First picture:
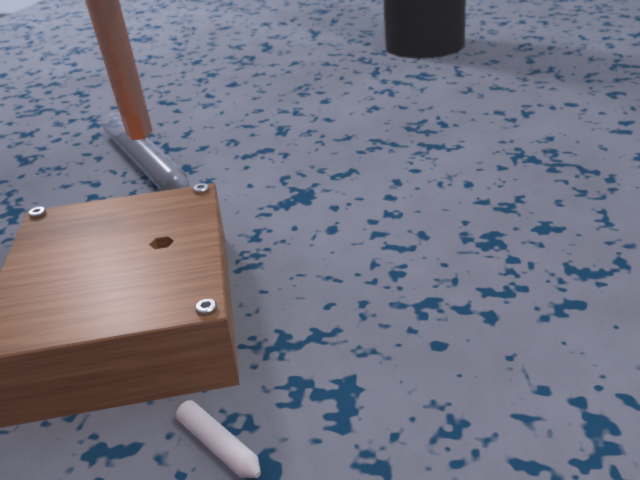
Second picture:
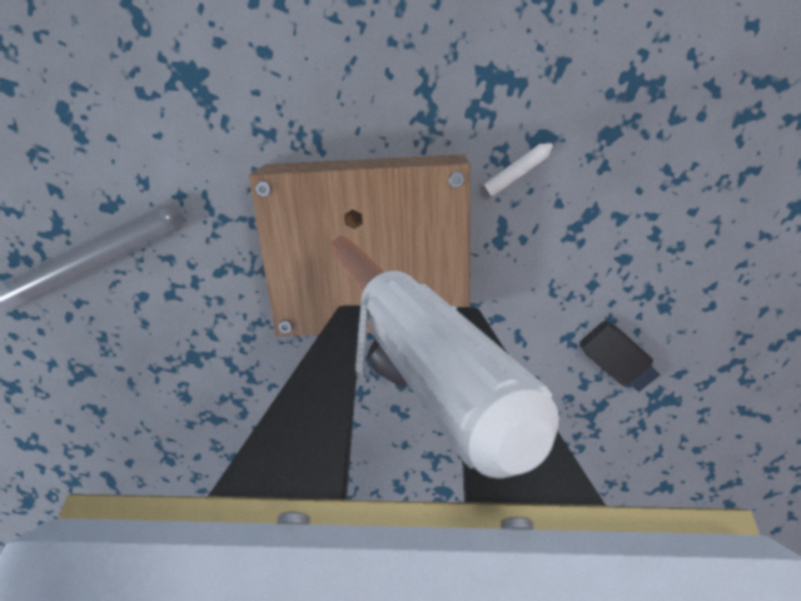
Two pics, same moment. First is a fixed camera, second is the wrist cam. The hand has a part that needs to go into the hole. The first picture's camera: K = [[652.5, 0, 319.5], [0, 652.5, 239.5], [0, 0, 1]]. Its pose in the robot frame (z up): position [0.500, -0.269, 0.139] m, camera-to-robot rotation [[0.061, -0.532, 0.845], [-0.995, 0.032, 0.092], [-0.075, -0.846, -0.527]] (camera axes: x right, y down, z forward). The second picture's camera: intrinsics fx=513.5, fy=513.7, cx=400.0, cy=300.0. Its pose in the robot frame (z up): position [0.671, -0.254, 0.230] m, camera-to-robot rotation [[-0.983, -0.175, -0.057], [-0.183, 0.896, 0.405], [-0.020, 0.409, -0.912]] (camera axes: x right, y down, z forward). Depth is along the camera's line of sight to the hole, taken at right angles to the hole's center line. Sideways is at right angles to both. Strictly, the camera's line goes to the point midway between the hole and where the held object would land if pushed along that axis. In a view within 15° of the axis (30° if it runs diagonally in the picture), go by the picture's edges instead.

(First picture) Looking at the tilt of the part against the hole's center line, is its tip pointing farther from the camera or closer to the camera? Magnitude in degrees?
Farther, 21 degrees
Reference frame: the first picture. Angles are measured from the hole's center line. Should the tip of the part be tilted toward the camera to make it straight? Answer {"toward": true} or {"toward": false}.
{"toward": true}
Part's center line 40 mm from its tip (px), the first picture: (107, 18)
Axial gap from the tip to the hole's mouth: 40 mm
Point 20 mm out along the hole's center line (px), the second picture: (347, 233)
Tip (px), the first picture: (139, 132)
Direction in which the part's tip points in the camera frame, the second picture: [-0.34, -0.35, 0.87]
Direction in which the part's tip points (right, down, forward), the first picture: [-0.01, 0.61, 0.79]
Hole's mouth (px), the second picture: (353, 219)
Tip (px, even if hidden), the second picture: (340, 246)
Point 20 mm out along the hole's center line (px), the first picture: (148, 190)
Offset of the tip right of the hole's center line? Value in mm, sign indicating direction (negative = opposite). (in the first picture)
1
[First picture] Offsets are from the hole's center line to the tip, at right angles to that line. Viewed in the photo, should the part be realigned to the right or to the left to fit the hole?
Left
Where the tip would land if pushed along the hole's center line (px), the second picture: (353, 216)
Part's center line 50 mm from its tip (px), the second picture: (388, 298)
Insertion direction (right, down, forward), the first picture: [0.08, 0.85, 0.53]
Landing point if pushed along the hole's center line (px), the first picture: (165, 242)
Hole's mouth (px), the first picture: (161, 242)
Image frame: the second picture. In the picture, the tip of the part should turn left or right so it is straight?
right
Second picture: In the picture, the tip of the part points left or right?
left
